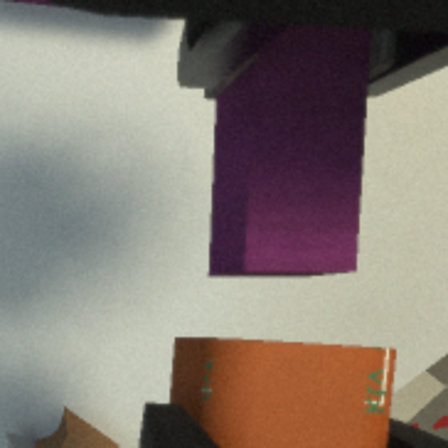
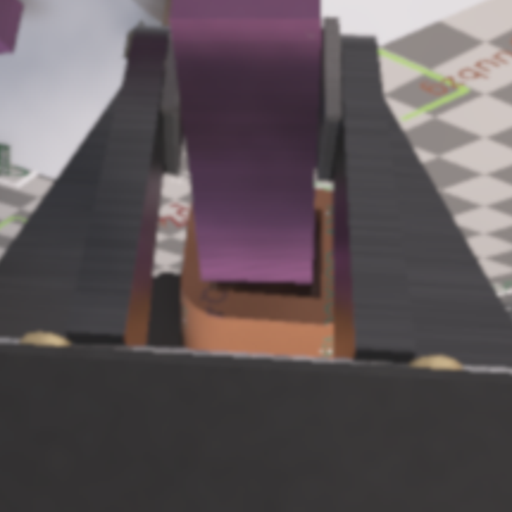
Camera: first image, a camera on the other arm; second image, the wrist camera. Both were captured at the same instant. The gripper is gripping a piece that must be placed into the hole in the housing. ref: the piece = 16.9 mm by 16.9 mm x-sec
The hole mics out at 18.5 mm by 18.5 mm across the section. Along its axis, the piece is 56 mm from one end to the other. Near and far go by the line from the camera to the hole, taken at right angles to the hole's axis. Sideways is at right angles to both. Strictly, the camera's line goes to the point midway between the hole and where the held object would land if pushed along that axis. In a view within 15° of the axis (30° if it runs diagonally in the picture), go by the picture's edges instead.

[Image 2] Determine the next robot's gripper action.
Tilt the piece's rear end 3 degrees right and 2 degrees away from the camera, pivoting on its tip. Shift the piece 1.7 mm right and 5.3 mm away from the camera. Then slide it straight in.
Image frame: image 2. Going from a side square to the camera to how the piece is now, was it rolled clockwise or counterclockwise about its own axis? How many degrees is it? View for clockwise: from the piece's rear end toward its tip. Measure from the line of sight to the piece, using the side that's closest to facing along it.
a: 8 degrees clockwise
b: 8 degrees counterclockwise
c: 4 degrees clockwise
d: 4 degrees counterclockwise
c
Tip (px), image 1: (276, 274)
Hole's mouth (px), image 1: (268, 342)
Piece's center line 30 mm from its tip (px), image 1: (286, 86)
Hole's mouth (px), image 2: (267, 248)
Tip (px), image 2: (258, 234)
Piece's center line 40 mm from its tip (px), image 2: (251, 60)
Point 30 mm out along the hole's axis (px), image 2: (276, 131)
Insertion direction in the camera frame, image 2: [0.01, 0.65, 0.76]
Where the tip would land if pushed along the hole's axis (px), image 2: (255, 273)
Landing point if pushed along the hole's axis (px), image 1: (270, 341)
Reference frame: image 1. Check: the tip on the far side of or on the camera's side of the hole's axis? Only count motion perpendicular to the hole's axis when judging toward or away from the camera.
Camera's side
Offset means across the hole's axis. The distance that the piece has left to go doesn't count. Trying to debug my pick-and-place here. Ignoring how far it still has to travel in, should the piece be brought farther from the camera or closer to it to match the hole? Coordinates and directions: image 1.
Farther
